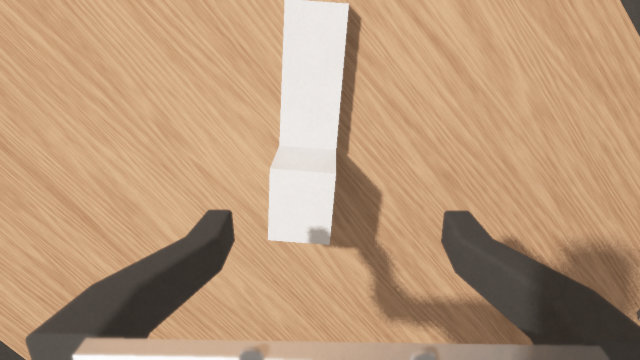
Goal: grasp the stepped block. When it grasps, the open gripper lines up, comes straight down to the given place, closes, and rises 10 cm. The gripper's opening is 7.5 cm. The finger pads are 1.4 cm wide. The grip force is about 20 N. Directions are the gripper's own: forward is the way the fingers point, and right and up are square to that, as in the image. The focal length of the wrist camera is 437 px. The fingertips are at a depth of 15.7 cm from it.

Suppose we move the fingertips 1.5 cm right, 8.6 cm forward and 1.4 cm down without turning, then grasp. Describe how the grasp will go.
A finger hits the stepped block on the way in.

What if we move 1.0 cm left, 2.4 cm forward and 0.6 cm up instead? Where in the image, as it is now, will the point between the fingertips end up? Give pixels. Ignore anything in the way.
(312, 186)

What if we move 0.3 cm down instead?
(337, 233)

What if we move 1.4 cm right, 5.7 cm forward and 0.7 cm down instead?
(366, 184)

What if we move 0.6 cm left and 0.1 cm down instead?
(320, 230)
